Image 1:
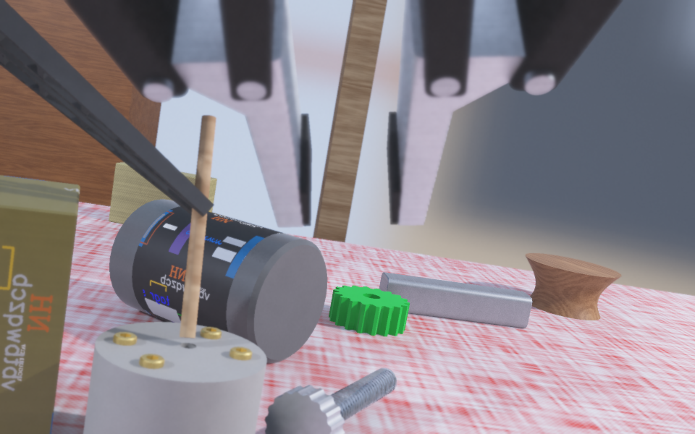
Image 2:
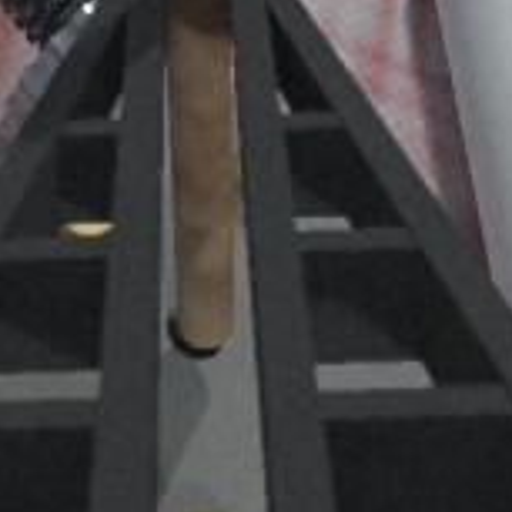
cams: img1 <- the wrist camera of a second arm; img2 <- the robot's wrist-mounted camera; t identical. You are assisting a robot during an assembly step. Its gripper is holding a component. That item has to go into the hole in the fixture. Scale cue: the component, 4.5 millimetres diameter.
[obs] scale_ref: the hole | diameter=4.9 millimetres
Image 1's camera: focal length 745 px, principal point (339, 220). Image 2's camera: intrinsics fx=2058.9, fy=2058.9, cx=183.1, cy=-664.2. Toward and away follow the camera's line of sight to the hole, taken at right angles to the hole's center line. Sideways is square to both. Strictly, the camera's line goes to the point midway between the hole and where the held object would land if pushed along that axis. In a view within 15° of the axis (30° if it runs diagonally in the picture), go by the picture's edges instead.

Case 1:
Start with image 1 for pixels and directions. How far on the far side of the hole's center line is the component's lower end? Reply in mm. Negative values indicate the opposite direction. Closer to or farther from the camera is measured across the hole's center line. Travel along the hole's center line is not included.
0

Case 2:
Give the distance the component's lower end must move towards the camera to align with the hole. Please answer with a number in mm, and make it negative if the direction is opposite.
0

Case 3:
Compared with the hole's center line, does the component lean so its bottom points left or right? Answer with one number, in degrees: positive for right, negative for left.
3

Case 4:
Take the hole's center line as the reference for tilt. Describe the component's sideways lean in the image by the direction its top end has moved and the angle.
Left, 3°

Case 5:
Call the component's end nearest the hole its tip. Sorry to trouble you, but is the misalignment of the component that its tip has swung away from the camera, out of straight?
No

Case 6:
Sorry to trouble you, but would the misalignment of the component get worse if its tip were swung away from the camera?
No

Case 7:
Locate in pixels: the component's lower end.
(187, 337)

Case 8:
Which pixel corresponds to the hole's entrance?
(188, 345)

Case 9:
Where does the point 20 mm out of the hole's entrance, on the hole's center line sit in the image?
(197, 278)

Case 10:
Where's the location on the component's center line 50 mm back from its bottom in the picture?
(203, 170)

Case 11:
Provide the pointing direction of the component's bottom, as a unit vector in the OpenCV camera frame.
[-0.06, 0.98, -0.19]

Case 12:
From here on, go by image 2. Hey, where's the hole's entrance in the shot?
(195, 329)

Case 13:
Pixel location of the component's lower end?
(206, 320)

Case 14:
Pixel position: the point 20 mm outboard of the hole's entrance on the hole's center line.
(285, 188)

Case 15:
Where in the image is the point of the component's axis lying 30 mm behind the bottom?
(199, 84)

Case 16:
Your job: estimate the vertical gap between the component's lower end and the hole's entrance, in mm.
2 mm

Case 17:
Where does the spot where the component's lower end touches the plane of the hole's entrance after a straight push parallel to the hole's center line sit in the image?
(196, 336)

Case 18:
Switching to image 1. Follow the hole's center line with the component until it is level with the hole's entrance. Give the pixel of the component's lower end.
(186, 345)
